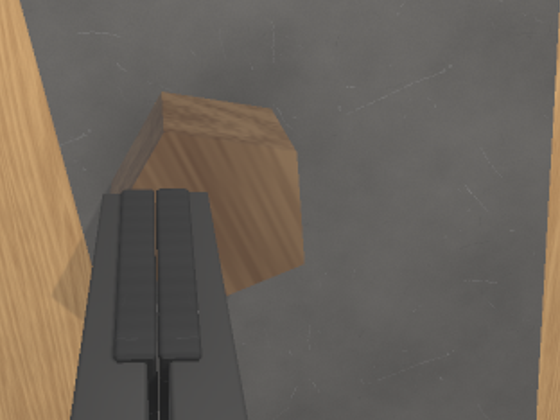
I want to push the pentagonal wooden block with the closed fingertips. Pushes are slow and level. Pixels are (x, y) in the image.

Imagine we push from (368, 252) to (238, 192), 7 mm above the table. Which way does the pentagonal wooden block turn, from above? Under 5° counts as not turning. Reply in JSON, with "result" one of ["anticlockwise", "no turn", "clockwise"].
{"result": "no turn"}
